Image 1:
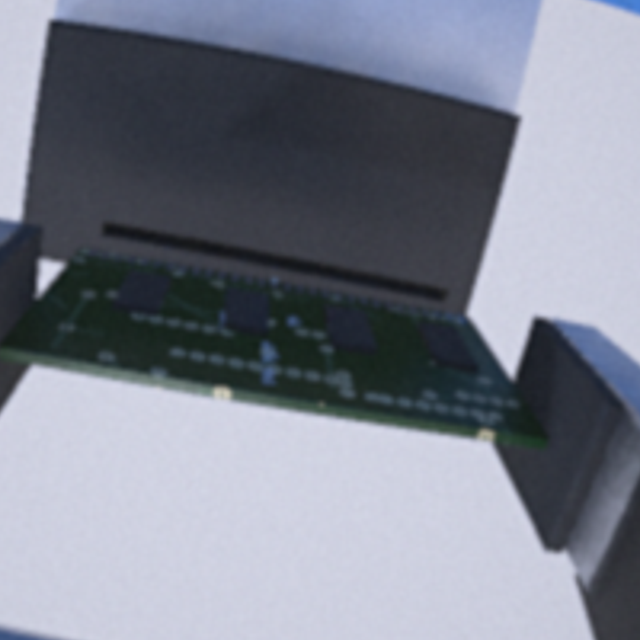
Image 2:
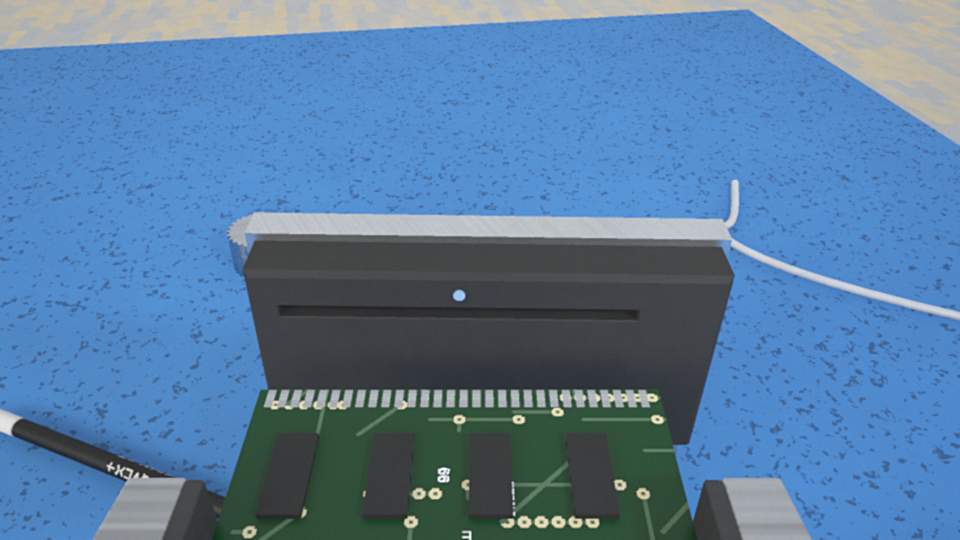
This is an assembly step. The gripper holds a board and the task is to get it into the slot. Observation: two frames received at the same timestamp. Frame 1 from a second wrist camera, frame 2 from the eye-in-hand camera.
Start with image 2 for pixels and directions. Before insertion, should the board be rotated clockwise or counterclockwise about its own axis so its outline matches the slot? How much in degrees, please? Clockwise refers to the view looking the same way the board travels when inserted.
Clockwise, 1°
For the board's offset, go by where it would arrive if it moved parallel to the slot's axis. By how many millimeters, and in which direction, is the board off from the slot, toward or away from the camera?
1.2 mm away from the camera
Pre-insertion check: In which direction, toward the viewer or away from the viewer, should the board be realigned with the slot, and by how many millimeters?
Toward the viewer, 1.2 mm
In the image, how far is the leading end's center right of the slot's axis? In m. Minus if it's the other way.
+0.0004
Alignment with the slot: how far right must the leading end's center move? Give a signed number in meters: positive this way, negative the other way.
-0.0004
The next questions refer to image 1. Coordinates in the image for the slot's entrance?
(277, 261)
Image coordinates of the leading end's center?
(277, 285)
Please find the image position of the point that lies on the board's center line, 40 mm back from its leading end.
(282, 403)
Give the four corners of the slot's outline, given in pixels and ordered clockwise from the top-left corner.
(105, 221), (446, 289), (443, 301), (103, 234)
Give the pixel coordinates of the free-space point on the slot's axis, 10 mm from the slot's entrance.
(278, 278)
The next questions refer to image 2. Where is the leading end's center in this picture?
(459, 392)
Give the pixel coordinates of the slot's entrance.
(459, 313)
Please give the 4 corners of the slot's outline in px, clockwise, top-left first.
(279, 306), (638, 310), (636, 321), (281, 316)
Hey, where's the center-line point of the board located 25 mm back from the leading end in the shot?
(455, 529)
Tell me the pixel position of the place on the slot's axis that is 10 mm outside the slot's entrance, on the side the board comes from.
(458, 352)
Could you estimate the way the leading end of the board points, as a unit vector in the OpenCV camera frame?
[0.00, -0.60, 0.80]
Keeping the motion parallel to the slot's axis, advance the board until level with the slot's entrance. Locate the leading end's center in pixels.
(461, 319)
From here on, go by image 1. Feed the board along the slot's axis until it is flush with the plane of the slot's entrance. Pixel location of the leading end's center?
(276, 254)
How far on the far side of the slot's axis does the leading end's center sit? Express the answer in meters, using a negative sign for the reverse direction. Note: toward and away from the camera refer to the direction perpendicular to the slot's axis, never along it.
-0.0013
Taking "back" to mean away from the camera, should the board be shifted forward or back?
back
